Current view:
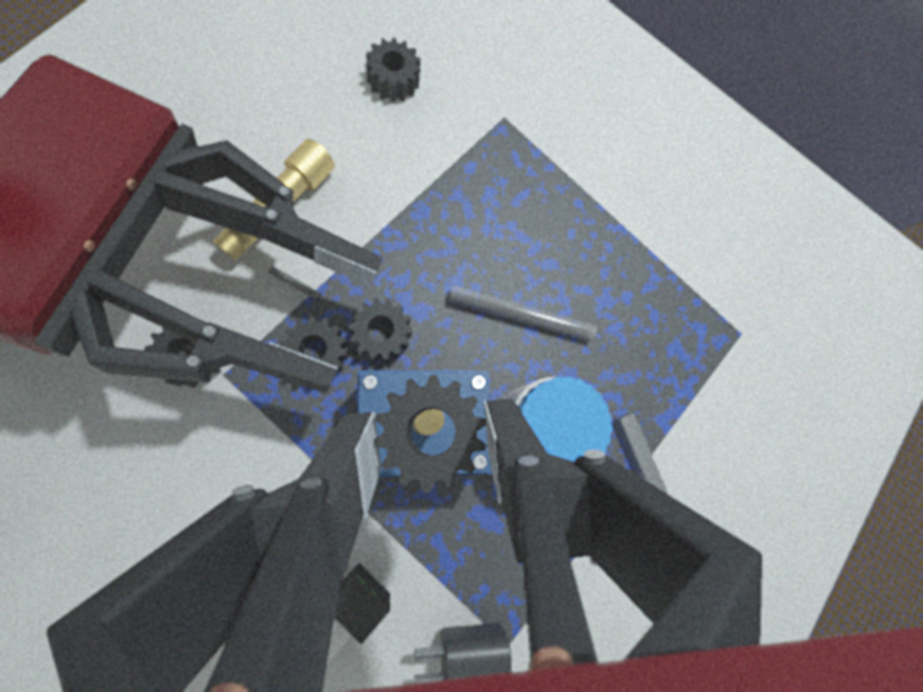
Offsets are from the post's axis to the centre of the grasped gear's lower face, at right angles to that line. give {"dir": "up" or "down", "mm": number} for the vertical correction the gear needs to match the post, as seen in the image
{"dir": "up", "mm": 5.7}
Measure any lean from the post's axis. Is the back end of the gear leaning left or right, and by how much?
Left, 8.0°
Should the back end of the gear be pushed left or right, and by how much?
Right, 8.0°
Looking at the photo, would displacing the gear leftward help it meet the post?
No
